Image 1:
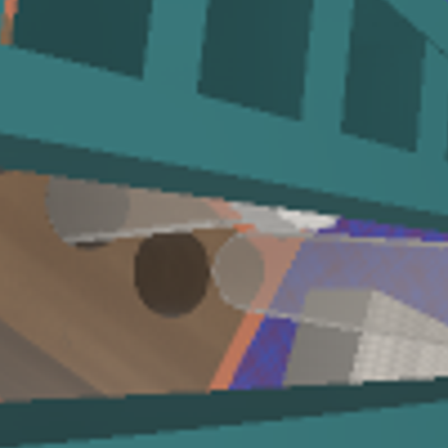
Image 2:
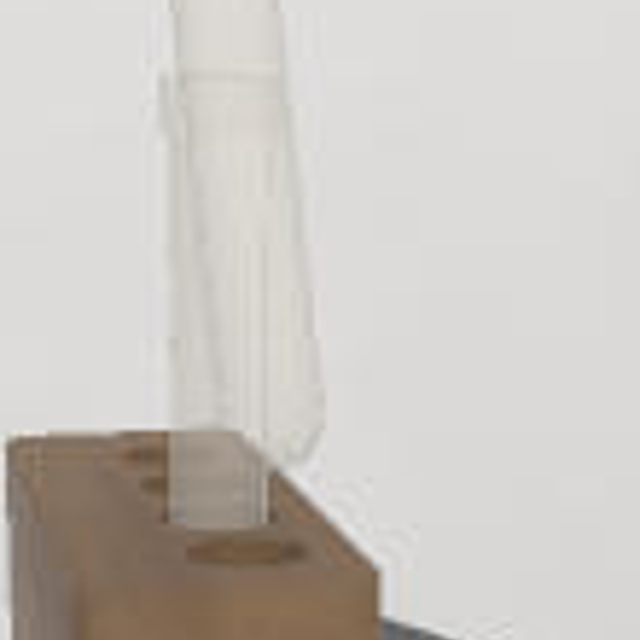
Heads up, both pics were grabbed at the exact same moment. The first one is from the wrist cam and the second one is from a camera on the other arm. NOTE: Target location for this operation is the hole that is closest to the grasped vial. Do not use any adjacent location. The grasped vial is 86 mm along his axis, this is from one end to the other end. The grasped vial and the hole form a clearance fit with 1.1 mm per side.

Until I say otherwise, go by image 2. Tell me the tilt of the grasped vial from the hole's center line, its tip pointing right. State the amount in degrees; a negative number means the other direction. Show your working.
Tip at [278, 467]
30 mm back along its center line: [243, 168]
If it were straight, that would be at [281, 166]
The difference has a component of 38.2 px left
At about 10.25 px/mm, that's 38.2 / 10.25 = 3.7 mm
Its rear end leans asin(3.7 / 30) = 7° that way, so its tip points right
Answer: 7

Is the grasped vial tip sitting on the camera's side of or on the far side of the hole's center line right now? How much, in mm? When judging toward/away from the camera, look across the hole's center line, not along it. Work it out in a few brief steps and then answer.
Image 2: tip at [278, 467], hole at [247, 552]
Image 1: tip at [234, 268], hole at [172, 271]
Let g be the gap along the axis, d the offset away from image 2's camera, and s the offset to the right in image 2
s ≈ 3.1 mm
In image 2 it looks 8.4 mm out along the axis: 0.97 g + 0.25 d = 8.4
In image 1 it looks 0.0 mm across the axis (down is positive): -0.75 d - 0.66 s = 0.0
Solving: g = 9.4 mm, d = -2.7 mm
Answer: camera's side, 2.7 mm

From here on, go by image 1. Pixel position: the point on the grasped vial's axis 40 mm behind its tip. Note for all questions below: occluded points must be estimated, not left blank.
[424, 291]

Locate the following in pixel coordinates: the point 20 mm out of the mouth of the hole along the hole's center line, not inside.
[255, 267]

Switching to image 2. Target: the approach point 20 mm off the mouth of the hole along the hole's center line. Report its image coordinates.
[248, 358]

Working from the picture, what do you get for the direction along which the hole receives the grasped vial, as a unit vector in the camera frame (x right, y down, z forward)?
[-0.04, 0.97, 0.23]

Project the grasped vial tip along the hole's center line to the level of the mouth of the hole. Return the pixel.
[278, 559]

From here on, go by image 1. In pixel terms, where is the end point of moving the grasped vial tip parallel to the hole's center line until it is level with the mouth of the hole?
[196, 270]
